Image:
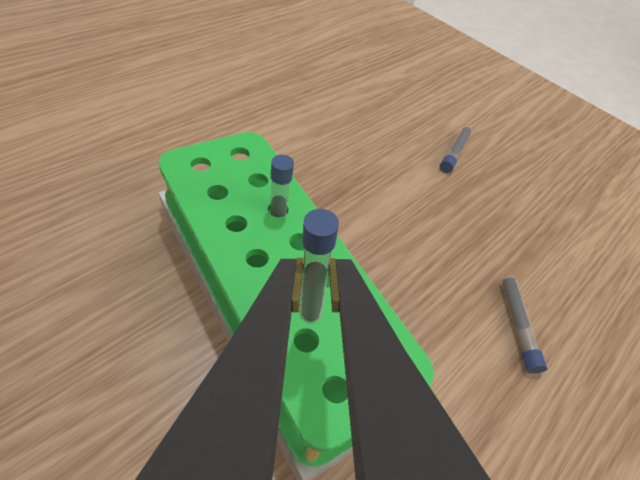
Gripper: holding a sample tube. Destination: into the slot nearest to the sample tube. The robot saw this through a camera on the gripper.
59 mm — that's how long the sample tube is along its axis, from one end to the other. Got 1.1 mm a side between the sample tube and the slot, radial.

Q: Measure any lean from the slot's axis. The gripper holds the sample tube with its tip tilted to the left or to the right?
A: The tip is tilted to the right.
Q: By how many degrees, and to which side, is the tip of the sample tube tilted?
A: 4° to the right
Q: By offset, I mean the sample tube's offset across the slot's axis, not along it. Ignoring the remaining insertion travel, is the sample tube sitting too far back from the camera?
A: Yes.
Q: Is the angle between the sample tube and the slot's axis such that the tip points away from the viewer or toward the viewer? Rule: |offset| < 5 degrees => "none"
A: none
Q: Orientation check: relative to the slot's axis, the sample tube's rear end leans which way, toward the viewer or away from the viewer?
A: toward
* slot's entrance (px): [306, 340]
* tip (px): [310, 315]
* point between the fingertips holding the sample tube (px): [316, 263]
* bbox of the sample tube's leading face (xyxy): [300, 306, 320, 324]
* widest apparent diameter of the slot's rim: 26 px
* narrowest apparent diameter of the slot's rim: 24 px
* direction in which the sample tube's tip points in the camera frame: [-0.07, 0.61, 0.79]
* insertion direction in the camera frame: [-0.14, 0.62, 0.77]
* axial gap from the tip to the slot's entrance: 13.9 mm
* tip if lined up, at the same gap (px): [310, 325]
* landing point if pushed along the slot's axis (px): [306, 330]
